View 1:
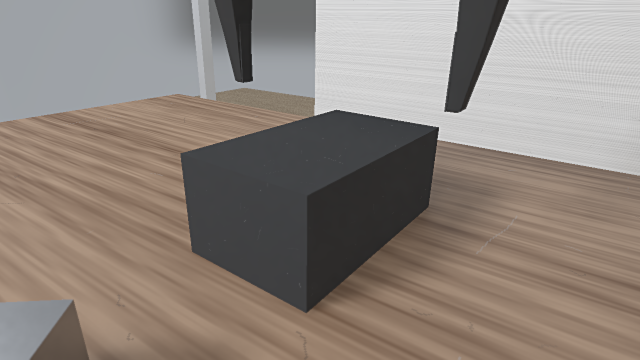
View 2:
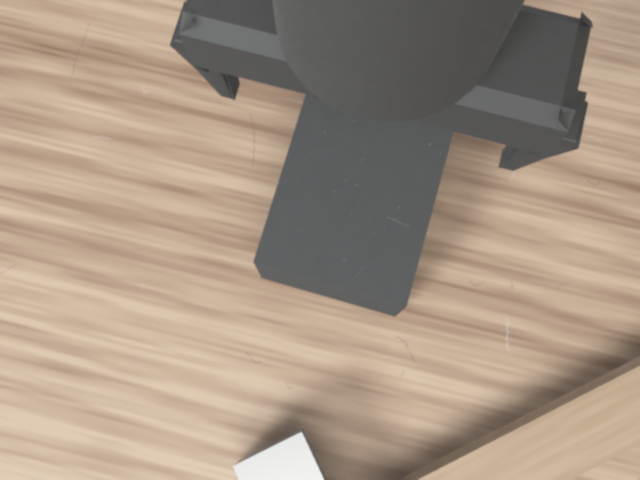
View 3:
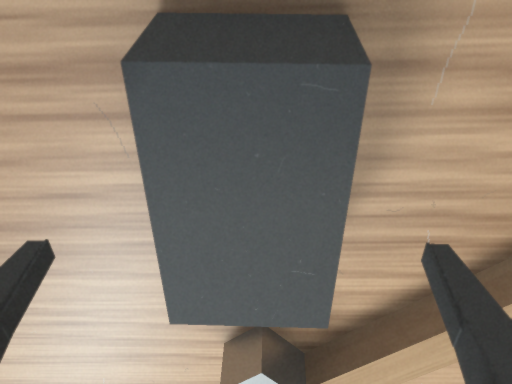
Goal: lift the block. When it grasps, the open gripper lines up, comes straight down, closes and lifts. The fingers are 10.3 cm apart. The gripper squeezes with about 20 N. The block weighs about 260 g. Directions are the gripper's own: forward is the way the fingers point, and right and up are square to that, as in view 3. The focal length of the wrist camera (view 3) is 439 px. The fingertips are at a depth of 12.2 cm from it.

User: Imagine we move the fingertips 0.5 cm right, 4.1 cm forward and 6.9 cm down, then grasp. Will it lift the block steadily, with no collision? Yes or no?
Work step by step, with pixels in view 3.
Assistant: Open fingertips: [144, 293] and [375, 296]
Their height above the table: 2.1 cm
Way in: clear.
Between the pads: nothing. They close 0.5 cm to the side of it.
Answer: No

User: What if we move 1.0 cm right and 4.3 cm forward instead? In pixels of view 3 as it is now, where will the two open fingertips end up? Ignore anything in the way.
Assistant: [126, 163] and [417, 163]

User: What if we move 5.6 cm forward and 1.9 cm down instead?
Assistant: [120, 185] and [375, 186]

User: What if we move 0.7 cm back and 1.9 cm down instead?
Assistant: [61, 310] and [416, 314]

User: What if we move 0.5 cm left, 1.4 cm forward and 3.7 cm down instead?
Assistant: [84, 296] and [374, 299]

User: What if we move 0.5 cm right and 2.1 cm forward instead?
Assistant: [92, 202] and [419, 203]
